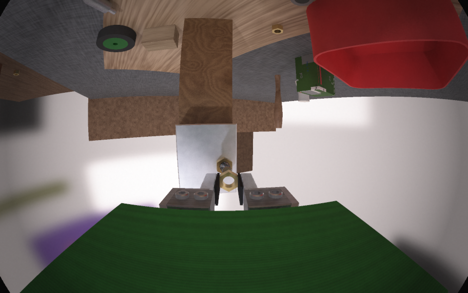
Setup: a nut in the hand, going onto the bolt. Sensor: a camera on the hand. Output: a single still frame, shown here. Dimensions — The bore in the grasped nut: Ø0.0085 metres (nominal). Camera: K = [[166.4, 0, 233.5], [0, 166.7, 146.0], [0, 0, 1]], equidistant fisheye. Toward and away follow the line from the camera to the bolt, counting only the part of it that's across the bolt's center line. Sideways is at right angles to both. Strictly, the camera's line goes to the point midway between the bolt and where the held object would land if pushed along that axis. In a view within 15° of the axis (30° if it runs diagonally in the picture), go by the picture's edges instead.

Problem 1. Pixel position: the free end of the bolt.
(227, 171)
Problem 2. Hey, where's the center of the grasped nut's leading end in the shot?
(228, 179)
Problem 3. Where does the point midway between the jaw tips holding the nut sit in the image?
(228, 180)
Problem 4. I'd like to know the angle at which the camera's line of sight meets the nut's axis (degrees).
19°
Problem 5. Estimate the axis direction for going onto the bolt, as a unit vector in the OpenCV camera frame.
[-0.19, -0.14, 0.97]
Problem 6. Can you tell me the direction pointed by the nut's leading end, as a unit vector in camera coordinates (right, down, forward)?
[-0.03, -0.13, 0.99]
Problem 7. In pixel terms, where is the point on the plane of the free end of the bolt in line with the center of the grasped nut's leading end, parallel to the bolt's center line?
(227, 177)
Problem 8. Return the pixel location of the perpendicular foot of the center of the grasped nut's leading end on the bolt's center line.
(228, 173)
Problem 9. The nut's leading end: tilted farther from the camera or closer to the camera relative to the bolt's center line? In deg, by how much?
Hard to tell from this view: probably between 19° closer and 9° farther. I'd look again from closer, or from another side.
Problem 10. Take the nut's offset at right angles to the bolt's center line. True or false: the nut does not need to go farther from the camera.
True
